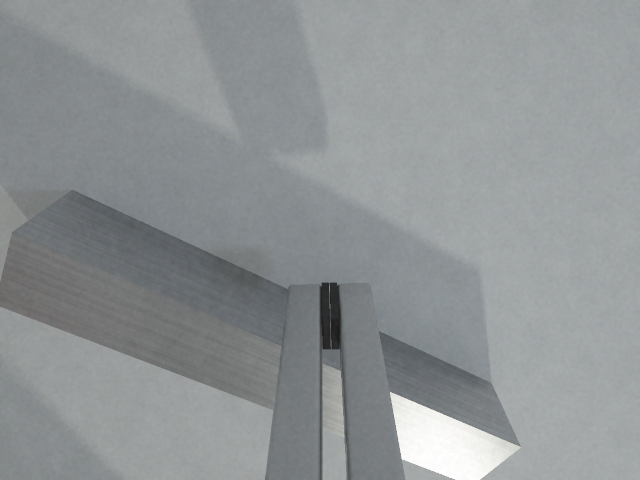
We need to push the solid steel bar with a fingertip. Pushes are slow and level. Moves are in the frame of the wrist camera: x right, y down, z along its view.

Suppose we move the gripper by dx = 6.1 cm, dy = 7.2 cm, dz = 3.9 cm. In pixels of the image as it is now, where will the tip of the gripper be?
[479, 463]

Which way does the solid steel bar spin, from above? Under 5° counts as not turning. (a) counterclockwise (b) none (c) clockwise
c
